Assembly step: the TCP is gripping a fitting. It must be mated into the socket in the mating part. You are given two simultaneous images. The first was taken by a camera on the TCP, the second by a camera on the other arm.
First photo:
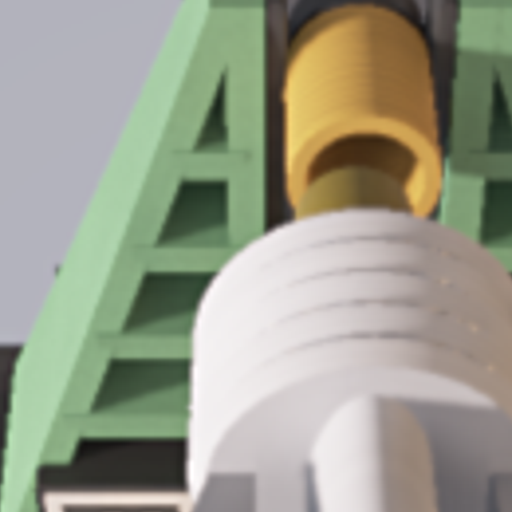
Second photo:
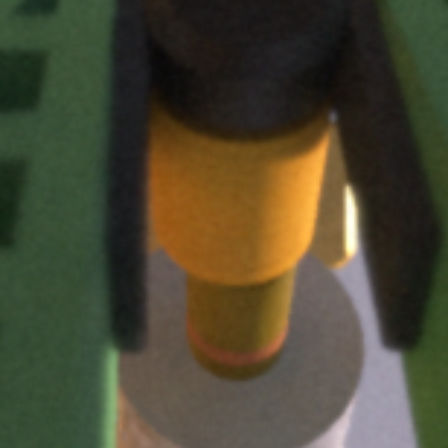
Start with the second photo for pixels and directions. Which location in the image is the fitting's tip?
(242, 243)
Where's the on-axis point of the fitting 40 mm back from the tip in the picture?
(227, 439)
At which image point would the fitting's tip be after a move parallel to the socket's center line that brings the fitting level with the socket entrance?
(245, 201)
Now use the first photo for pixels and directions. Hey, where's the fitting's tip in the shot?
(354, 213)
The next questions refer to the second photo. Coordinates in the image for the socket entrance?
(232, 214)
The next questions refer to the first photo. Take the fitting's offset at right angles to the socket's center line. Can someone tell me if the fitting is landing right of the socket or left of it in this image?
It's landing left of it.
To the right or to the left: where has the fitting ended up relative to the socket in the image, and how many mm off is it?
To the left, 0.9 mm
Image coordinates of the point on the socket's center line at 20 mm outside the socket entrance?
(374, 342)
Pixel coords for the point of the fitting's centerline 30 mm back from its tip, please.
(369, 485)
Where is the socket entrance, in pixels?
(364, 181)
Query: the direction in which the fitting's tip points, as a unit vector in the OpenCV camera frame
[0.00, -0.69, 0.72]
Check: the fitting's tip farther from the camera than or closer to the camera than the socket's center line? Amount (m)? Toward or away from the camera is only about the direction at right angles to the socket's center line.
Closer, 0.0014 m
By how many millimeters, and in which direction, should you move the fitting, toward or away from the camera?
1.4 mm away from the camera
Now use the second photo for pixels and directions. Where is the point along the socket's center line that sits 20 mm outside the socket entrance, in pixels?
(225, 338)
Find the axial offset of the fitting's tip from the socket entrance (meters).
0.0061 m
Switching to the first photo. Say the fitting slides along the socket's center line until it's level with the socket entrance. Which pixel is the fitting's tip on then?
(352, 168)
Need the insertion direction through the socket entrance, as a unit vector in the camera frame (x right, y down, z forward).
[0.00, -0.69, 0.72]
